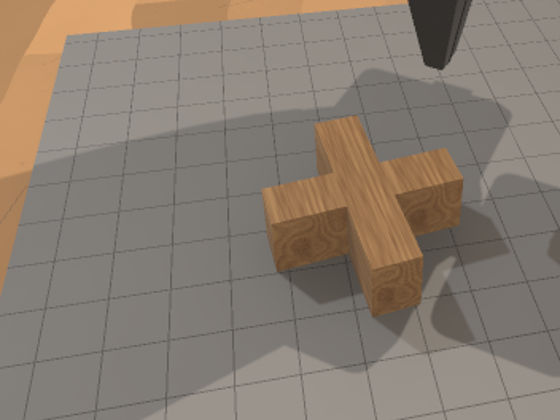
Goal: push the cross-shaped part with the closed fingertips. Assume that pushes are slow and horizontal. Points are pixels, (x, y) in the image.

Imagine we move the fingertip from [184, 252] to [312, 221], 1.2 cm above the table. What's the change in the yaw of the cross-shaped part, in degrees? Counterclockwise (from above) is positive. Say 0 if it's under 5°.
0
